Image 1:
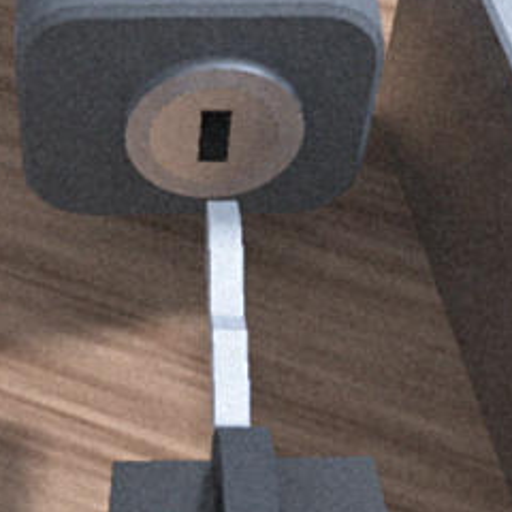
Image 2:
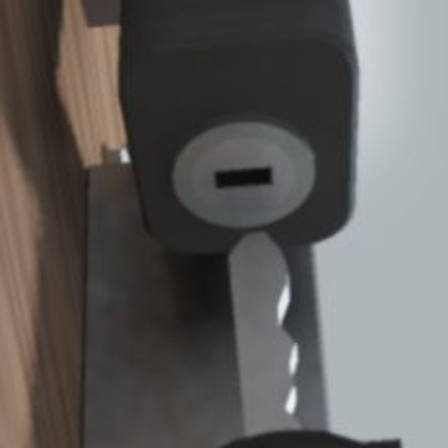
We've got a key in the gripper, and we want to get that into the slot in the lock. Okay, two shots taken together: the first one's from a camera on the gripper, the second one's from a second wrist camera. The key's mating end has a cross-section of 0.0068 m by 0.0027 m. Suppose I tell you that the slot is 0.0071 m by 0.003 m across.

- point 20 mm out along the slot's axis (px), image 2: (250, 304)
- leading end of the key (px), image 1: (221, 209)
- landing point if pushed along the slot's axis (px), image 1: (214, 128)
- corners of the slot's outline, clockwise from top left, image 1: (200, 109), (232, 109), (227, 161), (197, 162)
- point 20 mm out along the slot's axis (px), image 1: (227, 297)

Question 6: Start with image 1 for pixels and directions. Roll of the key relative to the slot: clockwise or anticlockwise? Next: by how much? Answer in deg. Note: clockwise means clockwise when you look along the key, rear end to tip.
0°
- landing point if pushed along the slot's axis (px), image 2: (252, 176)

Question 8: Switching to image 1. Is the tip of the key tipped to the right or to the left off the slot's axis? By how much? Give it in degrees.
right, 1°

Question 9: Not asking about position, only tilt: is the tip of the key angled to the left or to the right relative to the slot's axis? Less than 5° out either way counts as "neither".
neither

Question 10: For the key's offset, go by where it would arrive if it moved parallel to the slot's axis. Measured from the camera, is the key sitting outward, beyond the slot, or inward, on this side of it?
Inward
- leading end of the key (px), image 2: (256, 241)
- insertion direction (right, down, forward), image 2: [-0.01, -0.84, 0.54]

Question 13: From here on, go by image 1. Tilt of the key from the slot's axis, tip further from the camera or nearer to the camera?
further
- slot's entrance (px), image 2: (243, 177)
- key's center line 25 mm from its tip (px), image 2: (276, 415)
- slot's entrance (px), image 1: (214, 136)

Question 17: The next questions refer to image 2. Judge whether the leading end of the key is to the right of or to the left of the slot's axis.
right

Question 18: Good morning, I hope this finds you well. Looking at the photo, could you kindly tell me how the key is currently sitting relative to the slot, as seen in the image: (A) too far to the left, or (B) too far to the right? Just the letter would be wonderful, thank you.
B
